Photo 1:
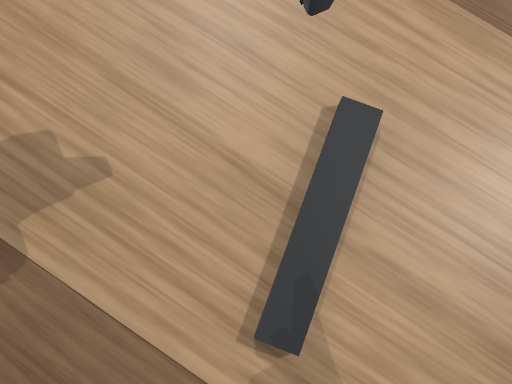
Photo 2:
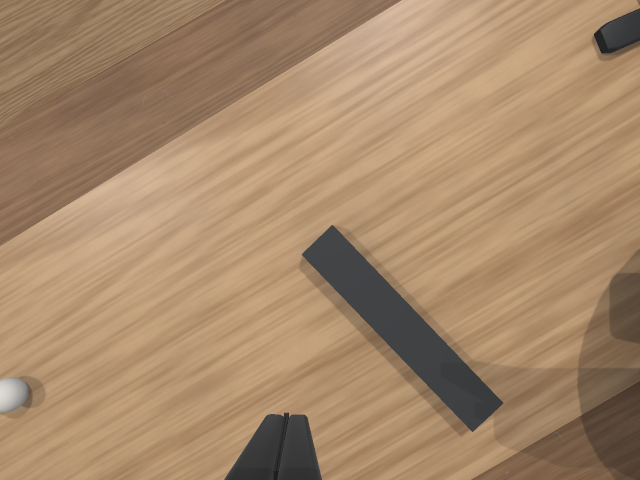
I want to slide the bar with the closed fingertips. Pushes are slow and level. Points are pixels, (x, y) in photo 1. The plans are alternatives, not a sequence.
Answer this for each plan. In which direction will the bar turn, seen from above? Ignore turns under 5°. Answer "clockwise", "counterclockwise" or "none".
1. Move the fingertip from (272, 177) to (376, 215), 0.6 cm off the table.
clockwise
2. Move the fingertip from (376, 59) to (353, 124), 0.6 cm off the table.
none
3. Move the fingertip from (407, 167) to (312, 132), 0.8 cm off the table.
counterclockwise
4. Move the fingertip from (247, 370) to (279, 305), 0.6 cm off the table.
none
